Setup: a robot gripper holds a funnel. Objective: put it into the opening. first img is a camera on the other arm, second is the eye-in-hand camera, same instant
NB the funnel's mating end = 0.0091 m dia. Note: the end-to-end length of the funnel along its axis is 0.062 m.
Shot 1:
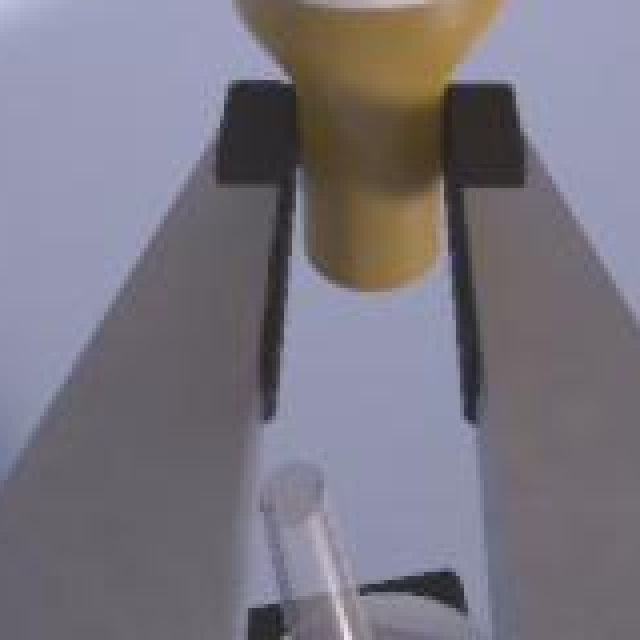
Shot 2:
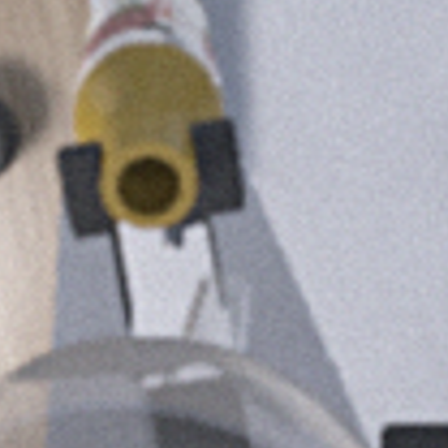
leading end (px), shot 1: (291, 493)
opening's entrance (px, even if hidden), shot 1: (372, 235)
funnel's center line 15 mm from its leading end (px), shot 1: (317, 590)
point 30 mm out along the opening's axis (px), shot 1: (375, 452)
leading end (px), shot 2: (222, 294)
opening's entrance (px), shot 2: (148, 186)
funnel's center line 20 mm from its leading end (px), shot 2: (204, 374)
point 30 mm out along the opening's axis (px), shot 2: (148, 272)
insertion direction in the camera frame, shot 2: [-0.02, -0.22, 0.98]
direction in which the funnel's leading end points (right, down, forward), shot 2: [0.15, -0.21, 0.97]
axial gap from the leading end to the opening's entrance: 28.9 mm
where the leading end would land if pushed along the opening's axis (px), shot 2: (210, 208)
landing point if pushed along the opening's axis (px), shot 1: (283, 276)
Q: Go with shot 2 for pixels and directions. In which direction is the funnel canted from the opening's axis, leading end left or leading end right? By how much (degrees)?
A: right, 10°
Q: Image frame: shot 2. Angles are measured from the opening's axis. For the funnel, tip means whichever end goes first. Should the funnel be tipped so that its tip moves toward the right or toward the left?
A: Its tip should move toward the left.
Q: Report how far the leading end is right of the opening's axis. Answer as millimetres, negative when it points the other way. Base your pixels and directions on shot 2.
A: 9.8
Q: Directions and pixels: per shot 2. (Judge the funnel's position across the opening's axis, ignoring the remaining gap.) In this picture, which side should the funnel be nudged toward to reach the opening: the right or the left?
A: It should be nudged toward the left.
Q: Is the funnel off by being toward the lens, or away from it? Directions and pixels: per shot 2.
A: Away from the lens, 4.5 mm.
